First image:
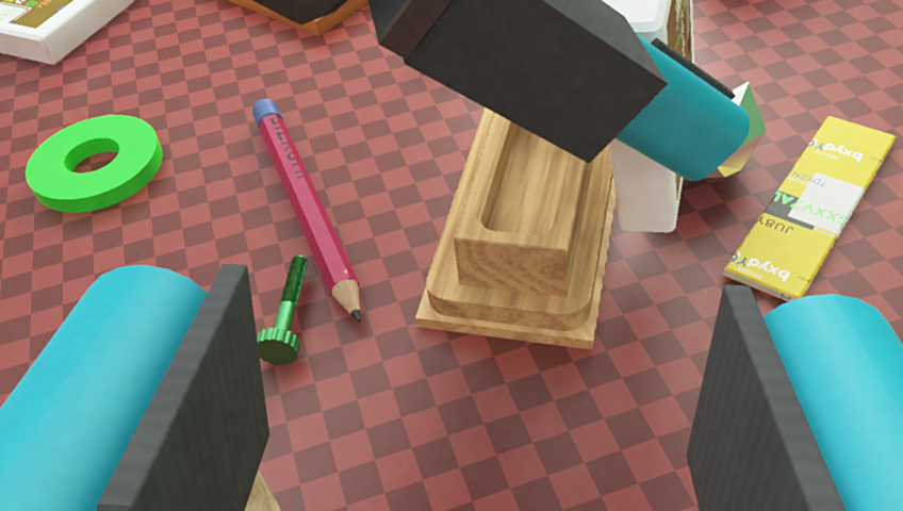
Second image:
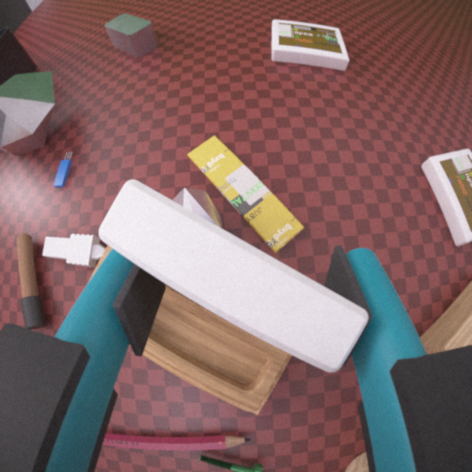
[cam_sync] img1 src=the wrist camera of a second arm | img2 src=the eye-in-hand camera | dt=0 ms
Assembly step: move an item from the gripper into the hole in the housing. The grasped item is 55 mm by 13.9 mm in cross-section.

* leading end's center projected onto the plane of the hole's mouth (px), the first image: [658, 166]
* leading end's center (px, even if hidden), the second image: [238, 271]
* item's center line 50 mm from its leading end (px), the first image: [647, 1]

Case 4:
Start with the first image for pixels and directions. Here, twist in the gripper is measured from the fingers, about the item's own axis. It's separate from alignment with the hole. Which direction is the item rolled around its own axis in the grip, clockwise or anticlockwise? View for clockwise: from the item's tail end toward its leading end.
clockwise

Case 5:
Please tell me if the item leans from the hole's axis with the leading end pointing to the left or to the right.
right

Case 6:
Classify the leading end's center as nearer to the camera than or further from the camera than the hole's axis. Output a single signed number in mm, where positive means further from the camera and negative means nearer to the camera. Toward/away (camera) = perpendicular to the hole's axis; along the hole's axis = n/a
-3.9
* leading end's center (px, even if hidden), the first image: [659, 158]
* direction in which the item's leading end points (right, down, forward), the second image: [0.03, 0.11, 0.99]
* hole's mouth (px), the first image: [532, 155]
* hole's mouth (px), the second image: [198, 344]
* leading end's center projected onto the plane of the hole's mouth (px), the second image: [238, 272]
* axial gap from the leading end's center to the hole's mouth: 2.9 mm

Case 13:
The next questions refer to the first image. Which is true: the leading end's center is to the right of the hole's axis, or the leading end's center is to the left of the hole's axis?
right

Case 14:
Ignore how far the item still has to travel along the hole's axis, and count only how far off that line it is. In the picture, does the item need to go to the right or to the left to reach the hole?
It needs to go to the left.

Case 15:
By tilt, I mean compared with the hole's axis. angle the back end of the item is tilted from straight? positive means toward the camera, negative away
+3.6°

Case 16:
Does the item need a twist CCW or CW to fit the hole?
It needs a 2.6° twist CCW.

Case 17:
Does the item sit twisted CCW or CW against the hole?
It sits twisted 2.6° CW.
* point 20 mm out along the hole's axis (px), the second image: [188, 351]
